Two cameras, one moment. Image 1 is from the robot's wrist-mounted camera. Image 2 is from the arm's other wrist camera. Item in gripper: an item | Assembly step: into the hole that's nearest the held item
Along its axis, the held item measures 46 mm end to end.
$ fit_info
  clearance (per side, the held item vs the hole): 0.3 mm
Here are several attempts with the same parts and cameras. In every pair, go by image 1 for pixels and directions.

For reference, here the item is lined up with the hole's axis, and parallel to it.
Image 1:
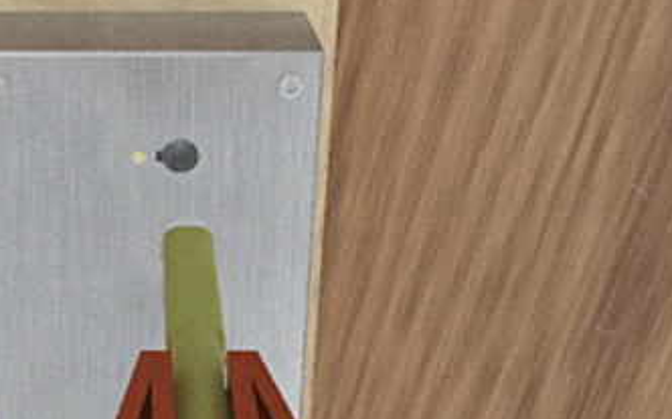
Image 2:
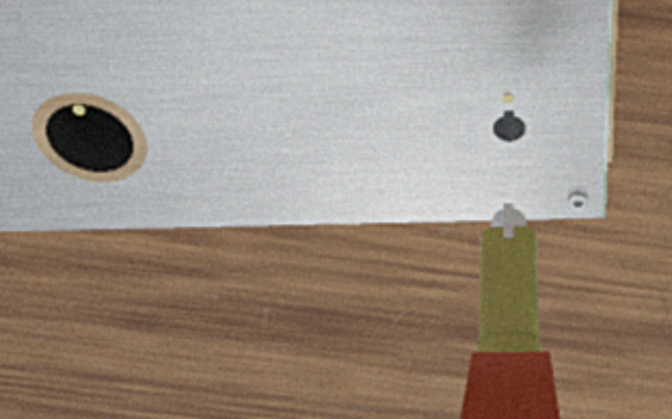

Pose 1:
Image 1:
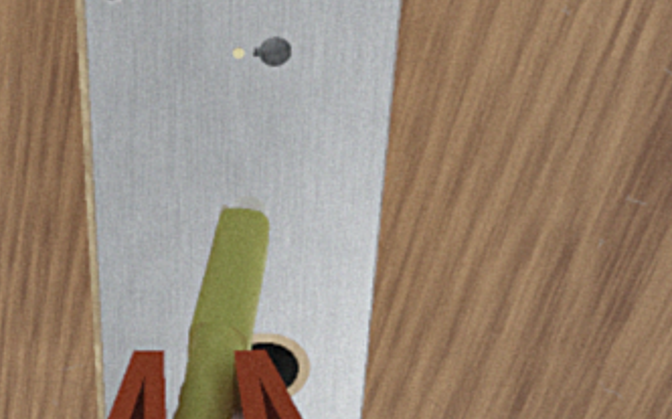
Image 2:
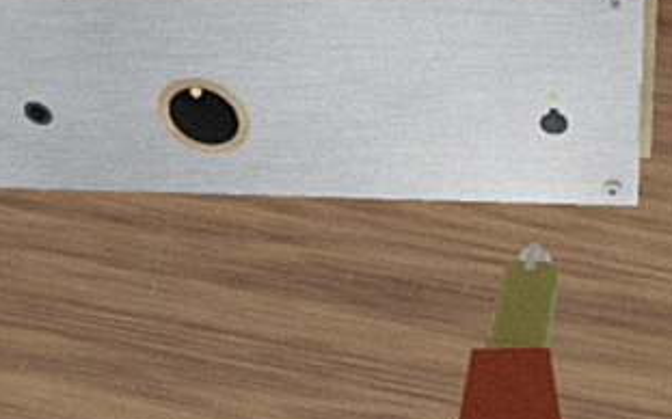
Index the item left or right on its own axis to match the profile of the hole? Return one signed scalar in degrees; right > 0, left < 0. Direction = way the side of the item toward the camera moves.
-1
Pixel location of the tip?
(248, 212)
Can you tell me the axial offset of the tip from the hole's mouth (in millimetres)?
52.8 mm

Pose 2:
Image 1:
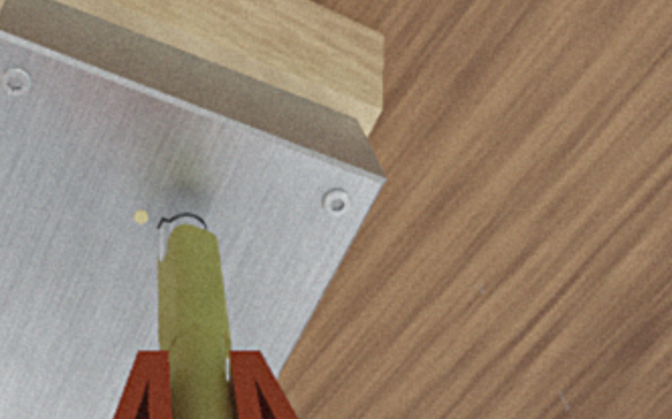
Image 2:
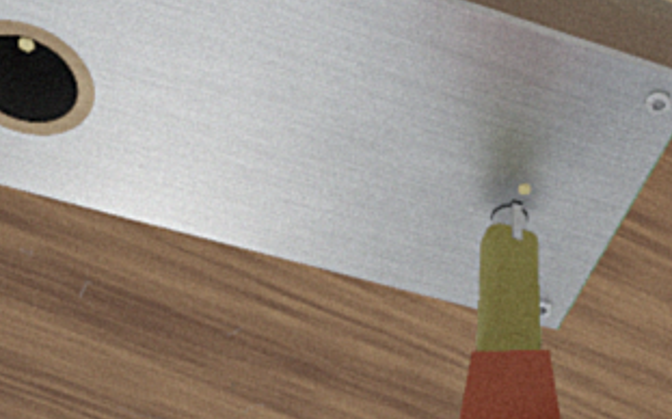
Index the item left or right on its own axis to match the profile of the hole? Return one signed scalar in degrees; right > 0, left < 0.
0
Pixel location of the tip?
(186, 233)
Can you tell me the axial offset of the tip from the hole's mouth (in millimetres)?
0.4 mm

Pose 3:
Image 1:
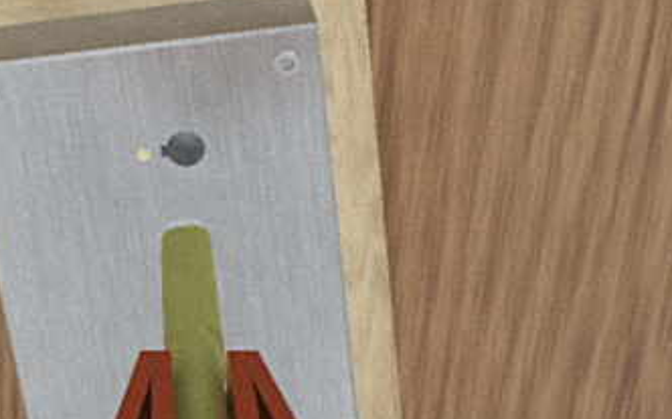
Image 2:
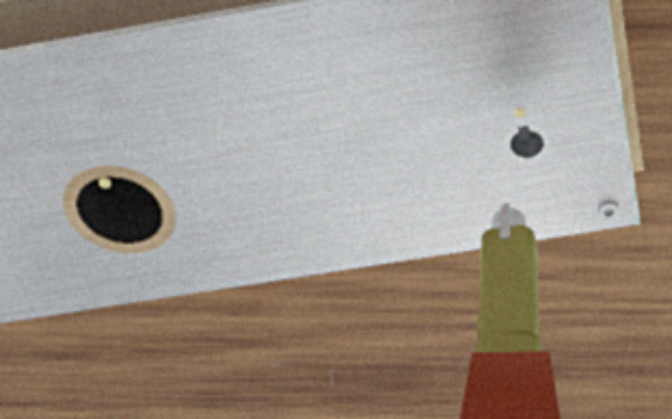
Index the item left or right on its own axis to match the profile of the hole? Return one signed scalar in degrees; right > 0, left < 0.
-1
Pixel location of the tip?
(186, 234)
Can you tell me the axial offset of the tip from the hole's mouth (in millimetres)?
21.3 mm
